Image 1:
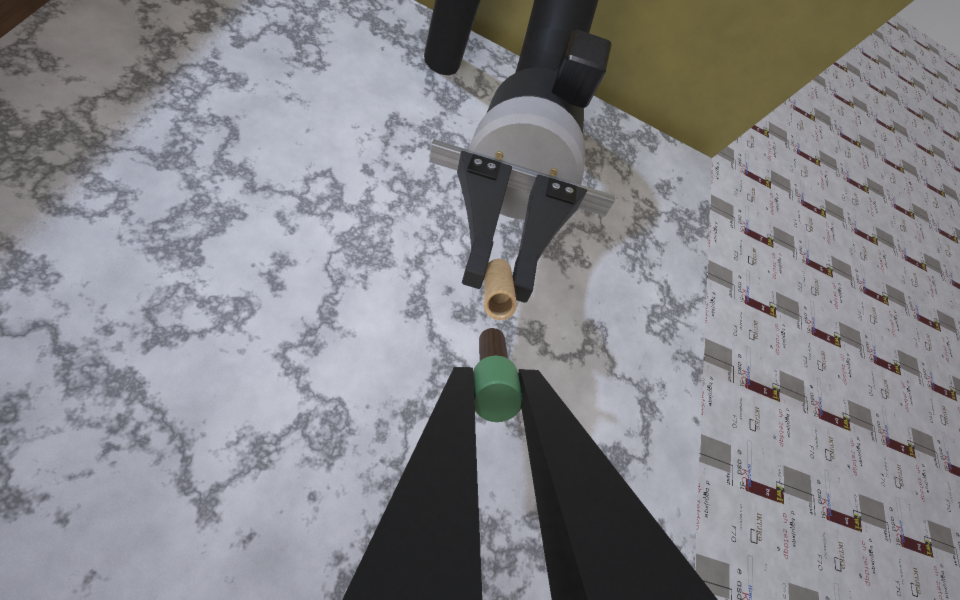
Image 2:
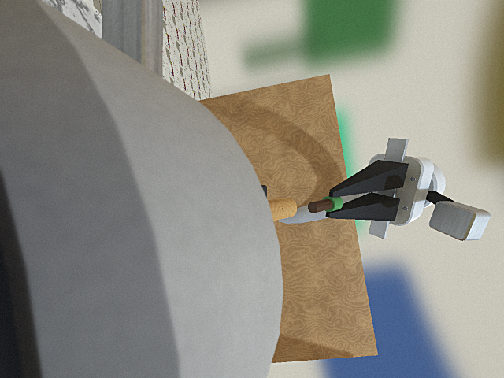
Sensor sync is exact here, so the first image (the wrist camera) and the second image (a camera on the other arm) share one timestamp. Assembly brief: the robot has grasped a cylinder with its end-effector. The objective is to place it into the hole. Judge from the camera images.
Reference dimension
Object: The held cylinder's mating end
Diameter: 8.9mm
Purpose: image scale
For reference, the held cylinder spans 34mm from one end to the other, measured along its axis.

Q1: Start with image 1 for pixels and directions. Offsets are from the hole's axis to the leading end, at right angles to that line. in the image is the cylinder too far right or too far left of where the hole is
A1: too far left

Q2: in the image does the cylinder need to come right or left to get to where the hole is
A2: right

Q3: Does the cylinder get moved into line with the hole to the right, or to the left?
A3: right

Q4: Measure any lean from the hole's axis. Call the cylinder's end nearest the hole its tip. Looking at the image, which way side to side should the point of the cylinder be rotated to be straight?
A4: Right
